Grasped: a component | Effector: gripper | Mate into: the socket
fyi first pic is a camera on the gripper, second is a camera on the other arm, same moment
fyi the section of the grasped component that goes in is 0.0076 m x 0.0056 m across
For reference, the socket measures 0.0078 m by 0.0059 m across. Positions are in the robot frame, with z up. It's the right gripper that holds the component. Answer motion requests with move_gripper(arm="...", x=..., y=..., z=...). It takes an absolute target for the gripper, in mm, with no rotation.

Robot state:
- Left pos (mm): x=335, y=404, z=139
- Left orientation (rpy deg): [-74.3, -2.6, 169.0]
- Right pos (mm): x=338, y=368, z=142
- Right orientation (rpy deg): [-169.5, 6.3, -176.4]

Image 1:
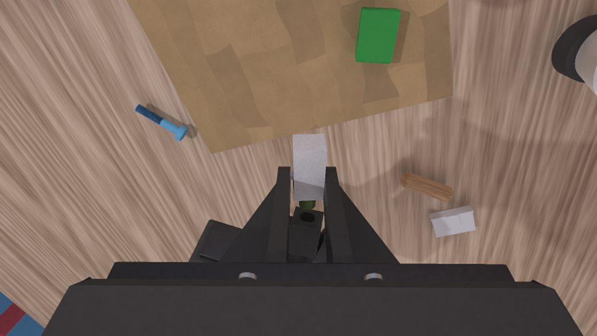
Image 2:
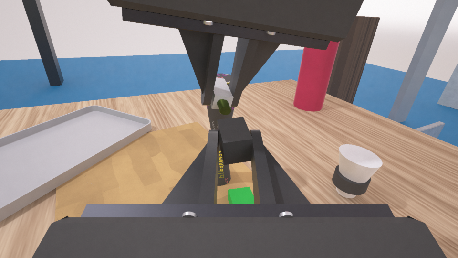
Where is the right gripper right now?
x=338, y=368, z=142
